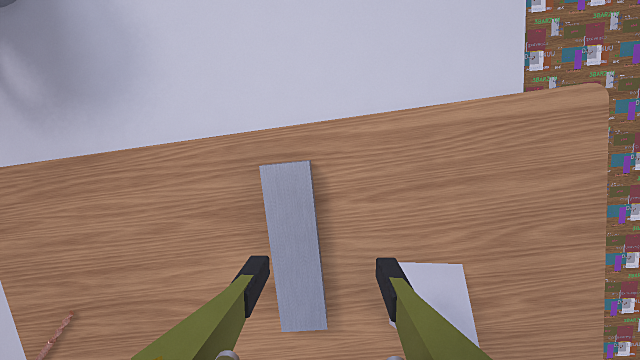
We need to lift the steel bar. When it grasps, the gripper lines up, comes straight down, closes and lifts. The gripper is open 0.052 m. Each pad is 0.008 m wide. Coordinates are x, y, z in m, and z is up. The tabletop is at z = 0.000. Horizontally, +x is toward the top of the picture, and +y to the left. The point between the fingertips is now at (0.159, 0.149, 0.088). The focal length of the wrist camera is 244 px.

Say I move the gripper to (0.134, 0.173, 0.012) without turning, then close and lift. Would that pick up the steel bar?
Yes.

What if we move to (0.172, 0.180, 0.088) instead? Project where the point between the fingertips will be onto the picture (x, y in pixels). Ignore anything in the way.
(258, 239)

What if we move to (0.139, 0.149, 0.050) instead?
(324, 267)

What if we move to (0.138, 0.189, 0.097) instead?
(235, 315)

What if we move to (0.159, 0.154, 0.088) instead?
(311, 266)

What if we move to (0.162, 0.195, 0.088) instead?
(229, 259)

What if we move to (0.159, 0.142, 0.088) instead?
(335, 266)

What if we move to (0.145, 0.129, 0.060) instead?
(356, 266)

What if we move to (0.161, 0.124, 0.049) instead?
(361, 234)
